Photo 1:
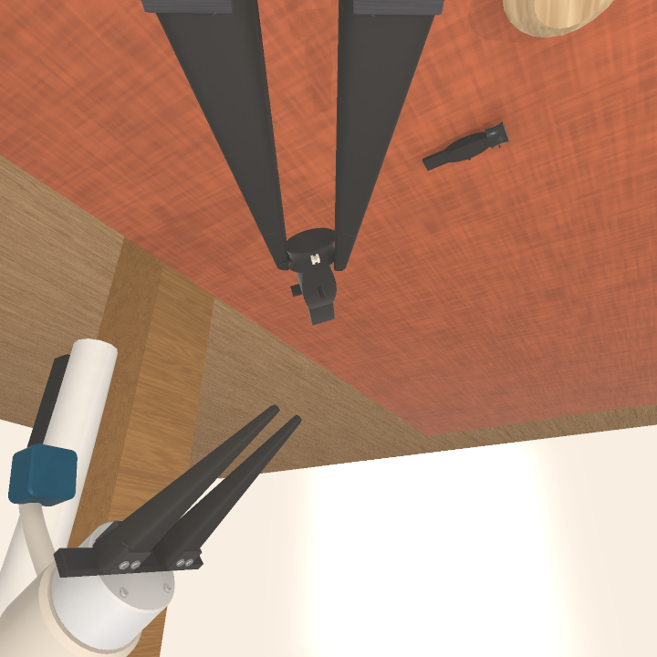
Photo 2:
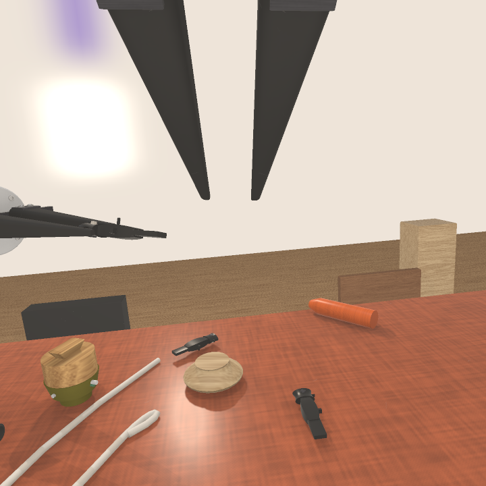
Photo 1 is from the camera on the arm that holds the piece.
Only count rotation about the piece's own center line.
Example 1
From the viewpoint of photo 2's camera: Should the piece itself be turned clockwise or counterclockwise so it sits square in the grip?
Counterclockwise
